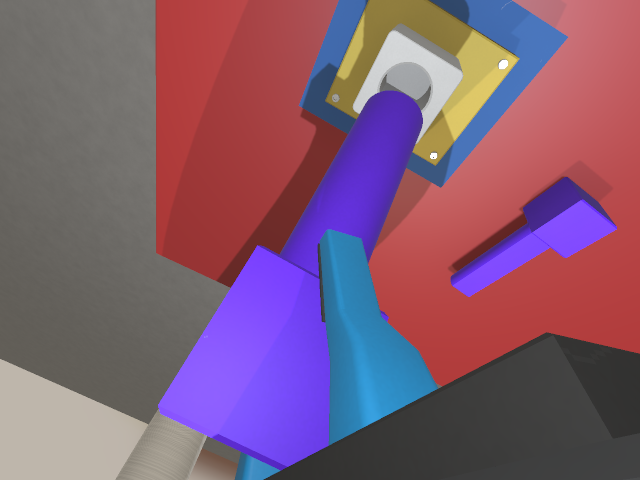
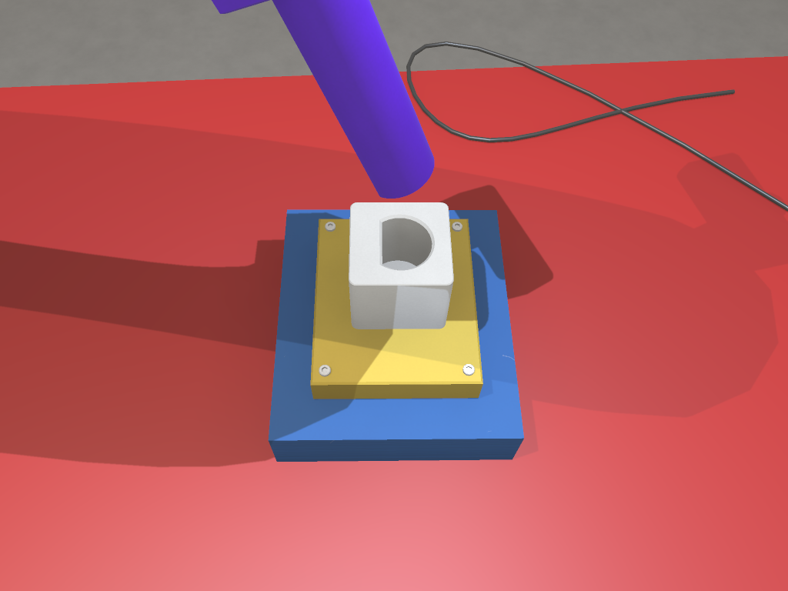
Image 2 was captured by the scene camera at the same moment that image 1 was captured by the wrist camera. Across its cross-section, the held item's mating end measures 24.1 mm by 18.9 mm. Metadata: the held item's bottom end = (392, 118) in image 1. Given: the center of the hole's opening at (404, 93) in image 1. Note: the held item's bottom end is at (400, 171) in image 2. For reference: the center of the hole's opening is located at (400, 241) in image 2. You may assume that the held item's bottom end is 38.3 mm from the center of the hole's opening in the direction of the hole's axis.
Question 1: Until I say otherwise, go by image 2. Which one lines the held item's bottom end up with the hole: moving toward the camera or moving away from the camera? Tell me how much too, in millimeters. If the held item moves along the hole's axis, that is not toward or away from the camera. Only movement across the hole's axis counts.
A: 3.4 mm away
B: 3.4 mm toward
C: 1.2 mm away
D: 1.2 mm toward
D
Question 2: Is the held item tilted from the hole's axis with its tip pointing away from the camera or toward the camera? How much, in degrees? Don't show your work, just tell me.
1° away
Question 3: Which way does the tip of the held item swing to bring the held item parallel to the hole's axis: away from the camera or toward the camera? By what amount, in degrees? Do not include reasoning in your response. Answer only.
1° toward
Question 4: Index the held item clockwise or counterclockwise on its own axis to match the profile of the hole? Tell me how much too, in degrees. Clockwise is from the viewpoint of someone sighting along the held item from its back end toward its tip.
1° counterclockwise
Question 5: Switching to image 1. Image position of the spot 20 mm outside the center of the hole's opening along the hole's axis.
(400, 104)
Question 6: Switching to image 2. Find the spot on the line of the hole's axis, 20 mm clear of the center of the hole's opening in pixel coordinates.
(402, 208)
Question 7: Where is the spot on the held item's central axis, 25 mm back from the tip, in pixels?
(375, 119)
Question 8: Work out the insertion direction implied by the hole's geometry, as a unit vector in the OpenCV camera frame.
[-0.02, 0.52, 0.86]
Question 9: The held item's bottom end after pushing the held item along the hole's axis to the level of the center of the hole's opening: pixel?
(397, 239)
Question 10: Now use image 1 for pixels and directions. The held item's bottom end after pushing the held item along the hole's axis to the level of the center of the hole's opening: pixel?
(400, 93)
